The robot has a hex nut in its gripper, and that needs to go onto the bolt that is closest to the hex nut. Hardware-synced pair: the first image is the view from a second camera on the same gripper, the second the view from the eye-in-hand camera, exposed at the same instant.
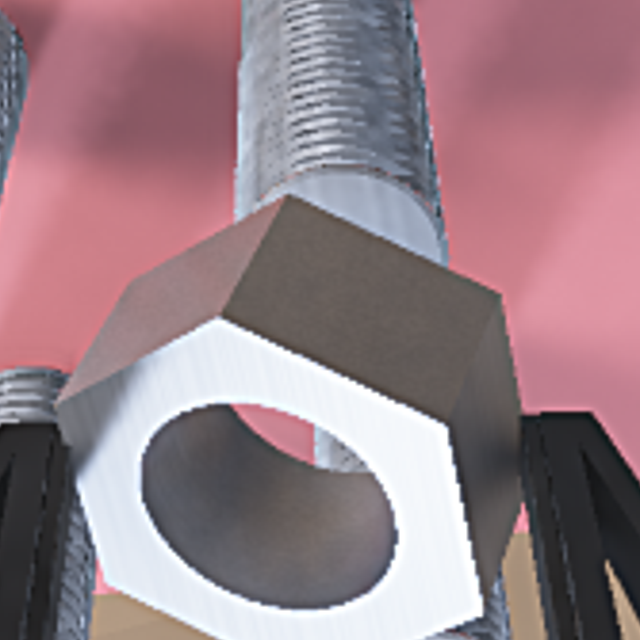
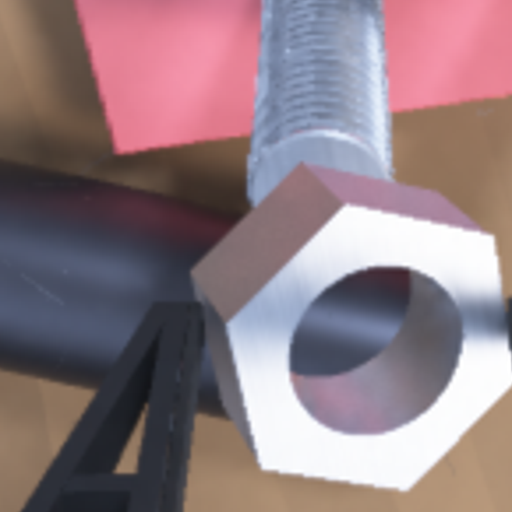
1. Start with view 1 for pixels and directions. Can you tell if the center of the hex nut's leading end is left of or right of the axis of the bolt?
left
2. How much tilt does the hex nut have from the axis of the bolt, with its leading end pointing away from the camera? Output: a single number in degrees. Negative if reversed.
-11
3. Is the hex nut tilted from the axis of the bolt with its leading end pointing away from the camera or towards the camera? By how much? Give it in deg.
towards, 11°
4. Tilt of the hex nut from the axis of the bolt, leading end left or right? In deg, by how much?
right, 19°
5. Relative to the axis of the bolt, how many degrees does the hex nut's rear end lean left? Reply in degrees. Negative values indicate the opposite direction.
19
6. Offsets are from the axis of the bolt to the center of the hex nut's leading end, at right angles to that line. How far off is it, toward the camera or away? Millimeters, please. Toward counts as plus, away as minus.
+0.8 mm
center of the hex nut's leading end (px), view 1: [332, 374]
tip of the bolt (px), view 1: [341, 263]
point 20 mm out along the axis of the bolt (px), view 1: [349, 395]
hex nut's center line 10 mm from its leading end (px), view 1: [285, 471]
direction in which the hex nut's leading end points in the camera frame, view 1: [0.31, -0.53, 0.79]
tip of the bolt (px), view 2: [320, 194]
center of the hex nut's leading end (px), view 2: [330, 297]
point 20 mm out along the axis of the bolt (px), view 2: [318, 300]
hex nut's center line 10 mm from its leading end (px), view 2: [364, 336]
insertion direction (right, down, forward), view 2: [-0.01, -0.46, 0.89]
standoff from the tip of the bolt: 0.0185 m
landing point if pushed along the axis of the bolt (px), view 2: [330, 199]
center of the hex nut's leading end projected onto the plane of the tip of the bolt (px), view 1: [326, 255]
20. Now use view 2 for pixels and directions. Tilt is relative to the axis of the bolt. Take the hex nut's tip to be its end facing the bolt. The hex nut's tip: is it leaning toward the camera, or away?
away
